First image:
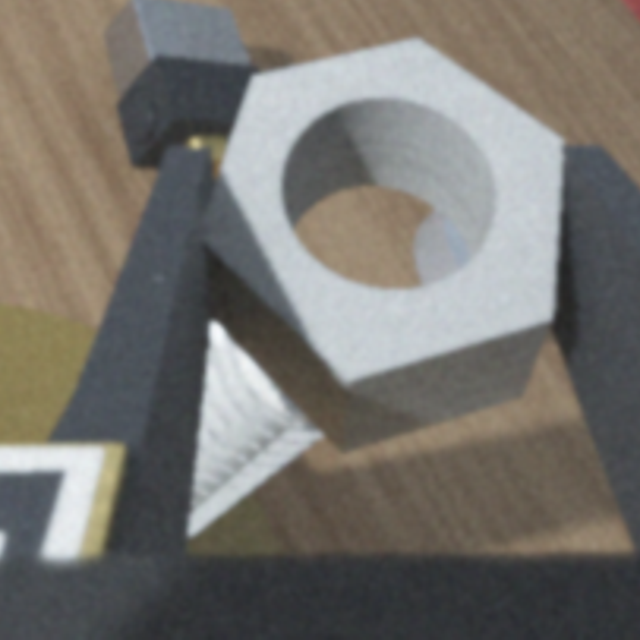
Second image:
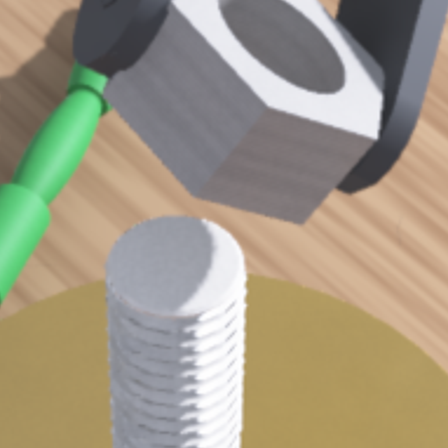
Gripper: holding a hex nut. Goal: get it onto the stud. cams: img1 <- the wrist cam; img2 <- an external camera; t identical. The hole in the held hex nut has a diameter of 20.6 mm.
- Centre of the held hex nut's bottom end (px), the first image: (378, 272)
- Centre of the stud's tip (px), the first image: (304, 338)
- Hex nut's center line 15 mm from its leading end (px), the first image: (386, 197)
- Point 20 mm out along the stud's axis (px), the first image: (403, 254)
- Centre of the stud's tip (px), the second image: (175, 262)
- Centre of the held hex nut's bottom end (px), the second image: (210, 127)
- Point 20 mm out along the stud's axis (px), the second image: (174, 160)
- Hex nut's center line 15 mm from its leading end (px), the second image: (274, 48)
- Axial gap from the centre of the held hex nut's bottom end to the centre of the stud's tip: 21.3 mm
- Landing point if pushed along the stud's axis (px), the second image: (209, 236)
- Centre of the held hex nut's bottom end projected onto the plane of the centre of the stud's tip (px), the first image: (270, 364)
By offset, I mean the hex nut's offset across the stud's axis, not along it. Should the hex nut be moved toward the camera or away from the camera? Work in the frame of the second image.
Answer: toward the camera
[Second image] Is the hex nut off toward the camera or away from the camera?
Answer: away from the camera
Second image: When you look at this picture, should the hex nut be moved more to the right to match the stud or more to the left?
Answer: left
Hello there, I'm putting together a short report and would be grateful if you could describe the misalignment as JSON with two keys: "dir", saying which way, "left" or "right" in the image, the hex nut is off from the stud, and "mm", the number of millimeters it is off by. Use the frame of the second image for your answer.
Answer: {"dir": "right", "mm": 4.9}
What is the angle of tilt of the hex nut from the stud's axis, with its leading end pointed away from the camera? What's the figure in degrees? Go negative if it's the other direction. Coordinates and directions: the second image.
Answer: -9
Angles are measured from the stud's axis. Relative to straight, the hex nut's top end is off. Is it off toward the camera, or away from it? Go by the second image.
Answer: away
